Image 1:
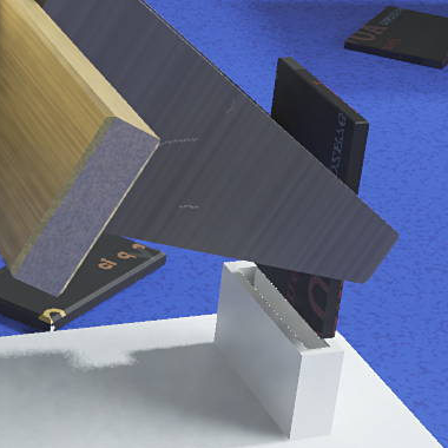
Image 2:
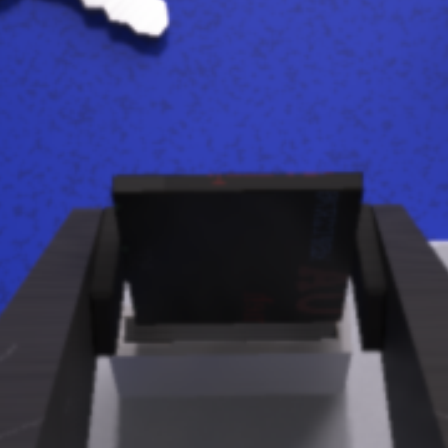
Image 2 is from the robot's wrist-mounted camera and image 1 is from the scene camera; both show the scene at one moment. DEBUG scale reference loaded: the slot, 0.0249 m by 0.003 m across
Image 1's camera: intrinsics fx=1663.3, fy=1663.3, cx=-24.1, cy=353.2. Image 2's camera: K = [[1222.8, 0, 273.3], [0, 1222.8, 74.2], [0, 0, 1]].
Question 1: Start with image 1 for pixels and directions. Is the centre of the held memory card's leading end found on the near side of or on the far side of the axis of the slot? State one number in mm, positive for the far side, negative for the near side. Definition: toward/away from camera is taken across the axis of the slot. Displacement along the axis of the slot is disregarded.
-0.5
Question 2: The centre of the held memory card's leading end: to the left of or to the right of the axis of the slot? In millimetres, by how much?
Right, 1.3 mm
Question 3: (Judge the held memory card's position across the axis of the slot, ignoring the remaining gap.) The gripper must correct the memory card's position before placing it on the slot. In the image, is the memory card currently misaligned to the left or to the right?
To the right
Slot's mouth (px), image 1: (281, 304)
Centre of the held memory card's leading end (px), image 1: (291, 298)
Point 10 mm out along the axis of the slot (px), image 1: (290, 242)
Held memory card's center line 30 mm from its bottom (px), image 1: (319, 101)
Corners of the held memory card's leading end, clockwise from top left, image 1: (251, 261), (264, 260), (334, 338), (320, 340)
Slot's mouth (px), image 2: (230, 328)
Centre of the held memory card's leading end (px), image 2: (238, 316)
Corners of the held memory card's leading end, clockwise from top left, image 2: (136, 309), (340, 306), (341, 323), (135, 326)
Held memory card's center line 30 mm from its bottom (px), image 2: (238, 192)
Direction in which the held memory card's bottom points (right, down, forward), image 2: [-0.02, 0.56, 0.83]
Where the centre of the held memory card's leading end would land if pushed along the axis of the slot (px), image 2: (238, 321)
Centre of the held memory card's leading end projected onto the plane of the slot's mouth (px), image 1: (289, 307)
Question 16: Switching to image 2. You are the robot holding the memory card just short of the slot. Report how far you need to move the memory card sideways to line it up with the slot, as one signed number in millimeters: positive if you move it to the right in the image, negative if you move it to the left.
-1.0 mm
